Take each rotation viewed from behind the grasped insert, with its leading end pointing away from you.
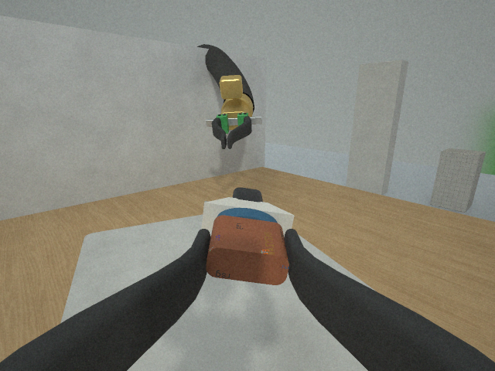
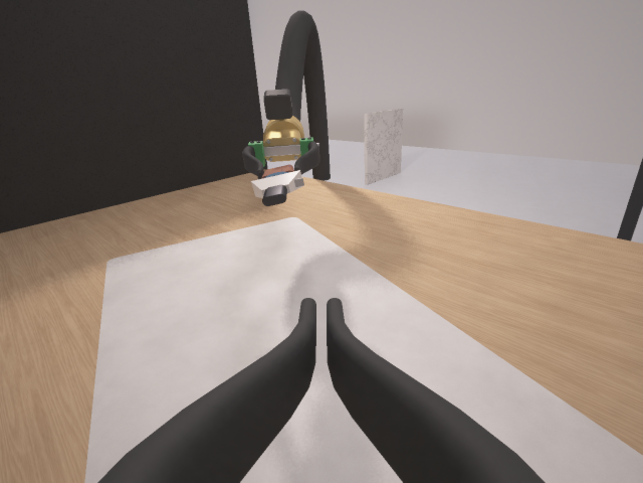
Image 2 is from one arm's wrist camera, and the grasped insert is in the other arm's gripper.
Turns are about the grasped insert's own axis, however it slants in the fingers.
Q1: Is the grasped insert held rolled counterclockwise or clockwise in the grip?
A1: clockwise
